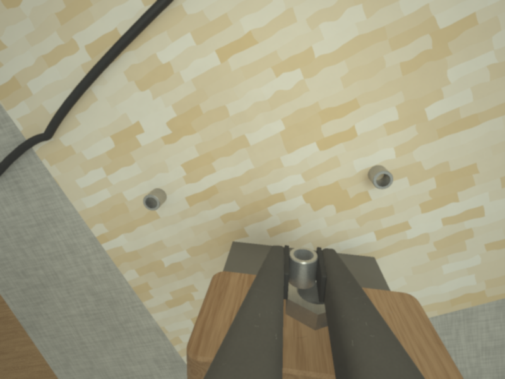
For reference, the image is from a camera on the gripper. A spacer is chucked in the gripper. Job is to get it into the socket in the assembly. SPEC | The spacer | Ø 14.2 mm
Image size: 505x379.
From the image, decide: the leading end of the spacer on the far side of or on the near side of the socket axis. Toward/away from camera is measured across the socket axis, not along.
Near side
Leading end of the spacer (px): (301, 279)
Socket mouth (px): (314, 291)
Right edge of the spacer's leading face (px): (315, 282)
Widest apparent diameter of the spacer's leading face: 28 px
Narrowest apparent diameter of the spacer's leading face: 18 px
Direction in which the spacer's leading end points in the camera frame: [-0.01, 0.93, 0.36]
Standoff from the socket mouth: 9 mm
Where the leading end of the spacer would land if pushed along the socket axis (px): (299, 294)
